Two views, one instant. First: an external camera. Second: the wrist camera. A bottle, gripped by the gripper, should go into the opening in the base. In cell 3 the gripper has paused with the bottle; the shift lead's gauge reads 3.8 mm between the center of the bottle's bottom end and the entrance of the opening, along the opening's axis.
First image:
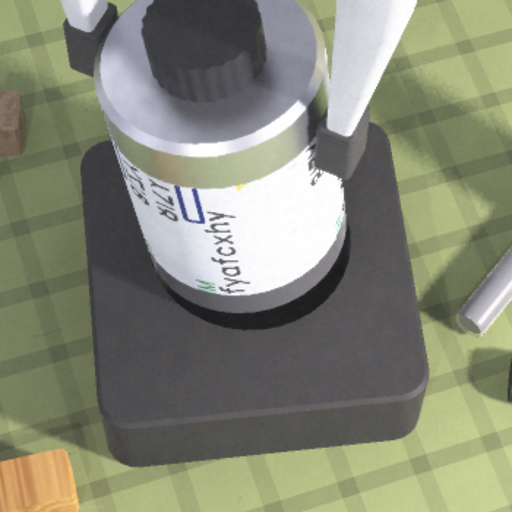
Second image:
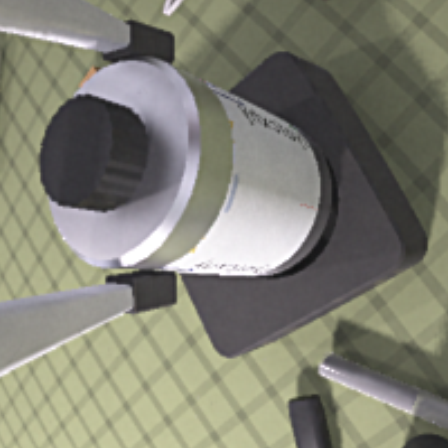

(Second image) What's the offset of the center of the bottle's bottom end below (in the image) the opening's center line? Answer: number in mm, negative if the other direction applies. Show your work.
Leading end at (263, 197), opening at (267, 201)
Gap along the axis ≈ 3.8 mm
Pushed straight in, it lands at (268, 198)
Its miss has a component of 3.1 px up in the image
Scale that way ≈ 2.69 px/mm
Offset = 3.1 / 2.69 = 1.2 mm
Answer: -1.2

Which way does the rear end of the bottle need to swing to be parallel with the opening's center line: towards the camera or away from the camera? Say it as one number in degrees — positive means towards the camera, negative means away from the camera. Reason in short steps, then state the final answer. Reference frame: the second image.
Leading end at (263, 197)
50 mm back along its center line: (174, 174)
If it were straight, that would be at (172, 197)
The difference has a component of 1.1 px towards the camera
At about 2.57 px/mm, that's 1.1 / 2.57 = 0.4 mm
Its rear end leans asin(0.4 / 50) = 0° that way
Answer: 0

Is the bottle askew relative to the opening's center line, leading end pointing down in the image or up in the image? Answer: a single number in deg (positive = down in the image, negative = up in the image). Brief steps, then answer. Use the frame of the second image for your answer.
Leading end at (263, 197)
50 mm back along its center line: (174, 174)
If it were straight, that would be at (172, 197)
The difference has a component of 23.2 px up in the image
At about 3.4 px/mm, that's 23.2 / 3.4 = 6.8 mm
Its rear end leans asin(6.8 / 50) = 8° that way, so its leading end points down in the image
Answer: +8
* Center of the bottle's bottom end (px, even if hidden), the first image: (247, 230)
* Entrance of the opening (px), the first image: (250, 239)
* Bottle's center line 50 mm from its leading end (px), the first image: (223, 123)
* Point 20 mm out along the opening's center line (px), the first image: (250, 204)
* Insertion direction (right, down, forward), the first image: [-0.06, 0.43, 0.90]
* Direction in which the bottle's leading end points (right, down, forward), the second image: [0.61, 0.00, 0.79]
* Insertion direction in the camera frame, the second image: [0.62, -0.13, 0.77]
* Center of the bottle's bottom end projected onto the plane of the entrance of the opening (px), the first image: (247, 237)
